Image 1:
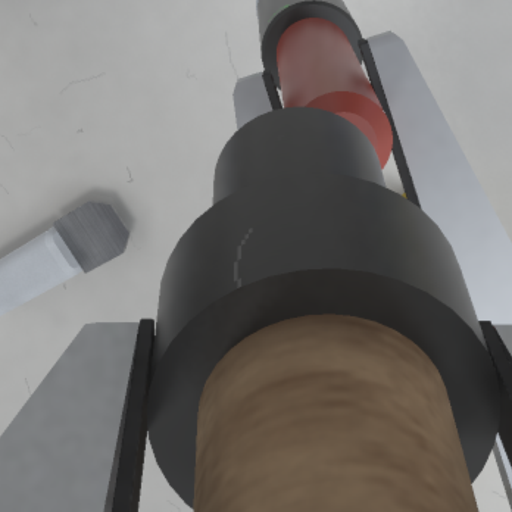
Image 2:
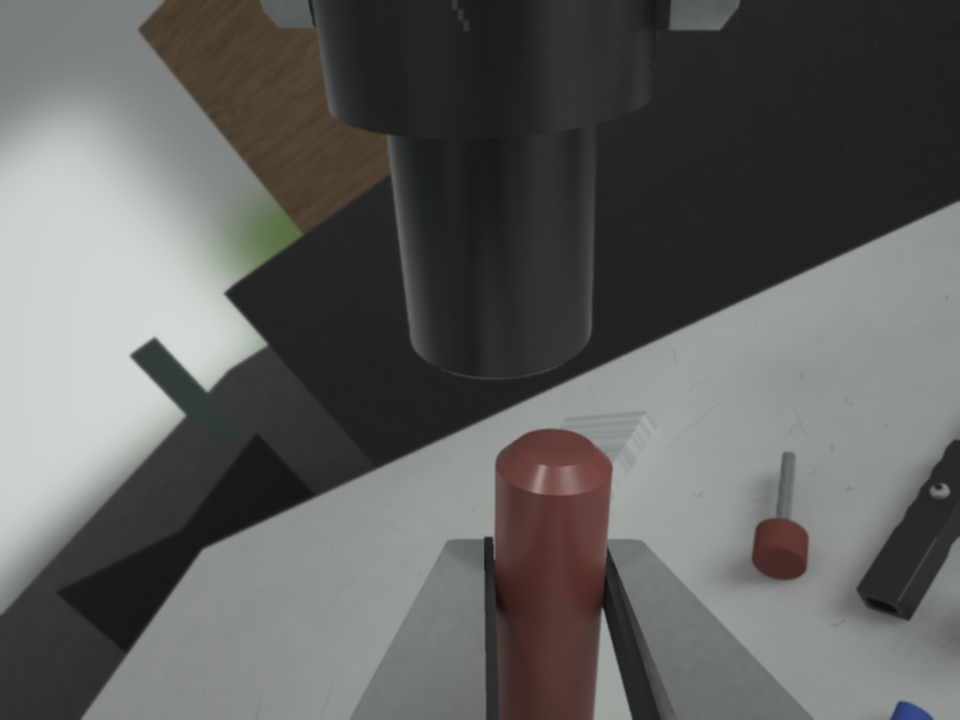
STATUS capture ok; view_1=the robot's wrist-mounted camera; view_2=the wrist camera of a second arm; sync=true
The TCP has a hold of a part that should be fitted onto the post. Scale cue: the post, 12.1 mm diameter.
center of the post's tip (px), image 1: (342, 145)
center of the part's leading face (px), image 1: (297, 181)
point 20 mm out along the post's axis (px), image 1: (360, 202)
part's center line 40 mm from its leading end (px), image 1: (326, 450)
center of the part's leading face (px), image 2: (500, 330)
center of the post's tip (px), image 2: (554, 446)
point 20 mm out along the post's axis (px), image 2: (562, 255)
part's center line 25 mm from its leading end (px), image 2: (488, 62)
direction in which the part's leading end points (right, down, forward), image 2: [0.05, 0.84, 0.53]
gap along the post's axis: 0.0121 m
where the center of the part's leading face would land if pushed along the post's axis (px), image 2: (499, 440)
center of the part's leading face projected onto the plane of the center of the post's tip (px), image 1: (292, 149)
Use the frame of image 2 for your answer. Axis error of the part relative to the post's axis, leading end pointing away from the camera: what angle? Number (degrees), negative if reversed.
10
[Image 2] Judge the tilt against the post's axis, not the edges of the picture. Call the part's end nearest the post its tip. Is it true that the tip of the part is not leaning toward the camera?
Yes
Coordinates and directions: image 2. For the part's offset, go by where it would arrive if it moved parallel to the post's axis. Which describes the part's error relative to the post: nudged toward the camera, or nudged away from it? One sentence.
It's nudged away from the camera.
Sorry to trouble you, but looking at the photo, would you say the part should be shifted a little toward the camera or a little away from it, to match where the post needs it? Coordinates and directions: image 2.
toward
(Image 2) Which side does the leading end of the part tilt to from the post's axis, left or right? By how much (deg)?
right, 2°
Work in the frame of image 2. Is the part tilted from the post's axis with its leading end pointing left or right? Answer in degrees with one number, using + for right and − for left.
2
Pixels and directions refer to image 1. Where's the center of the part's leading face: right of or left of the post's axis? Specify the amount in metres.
left, 0.0057 m
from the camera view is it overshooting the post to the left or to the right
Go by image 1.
to the left
